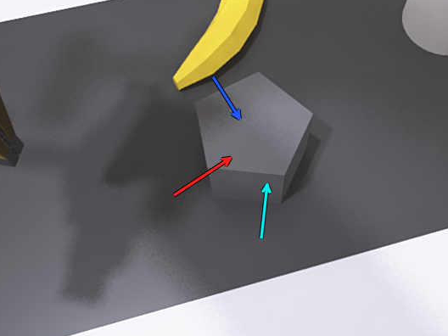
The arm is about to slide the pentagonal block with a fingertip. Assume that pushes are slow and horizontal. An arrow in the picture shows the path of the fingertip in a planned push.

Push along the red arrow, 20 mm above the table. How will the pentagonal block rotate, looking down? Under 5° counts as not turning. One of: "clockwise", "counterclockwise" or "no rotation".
no rotation
